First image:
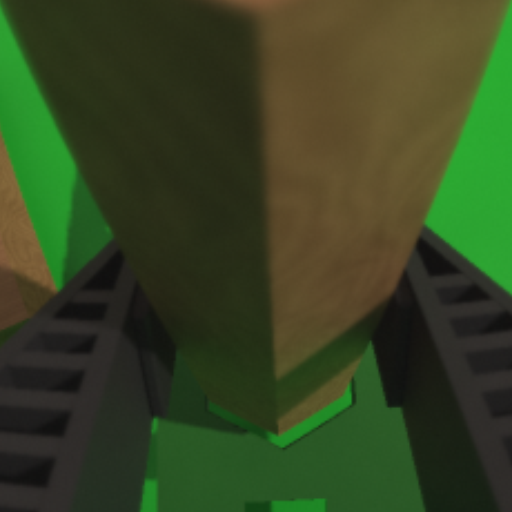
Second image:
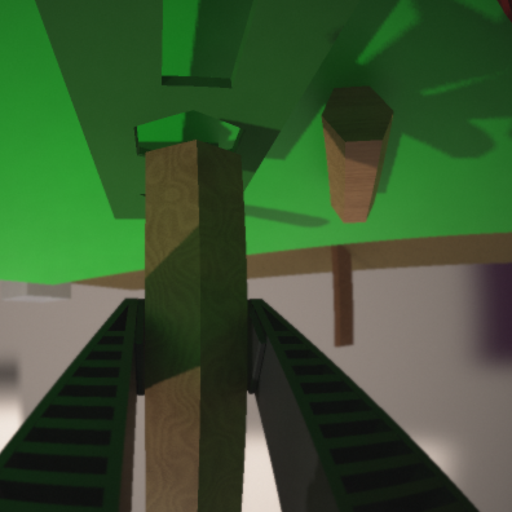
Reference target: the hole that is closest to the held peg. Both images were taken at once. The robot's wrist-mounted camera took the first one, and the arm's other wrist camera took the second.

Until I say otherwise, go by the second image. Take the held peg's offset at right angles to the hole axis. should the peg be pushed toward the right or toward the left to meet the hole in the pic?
toward the left
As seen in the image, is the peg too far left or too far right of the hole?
Too far right
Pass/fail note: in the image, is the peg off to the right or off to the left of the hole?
Off to the right
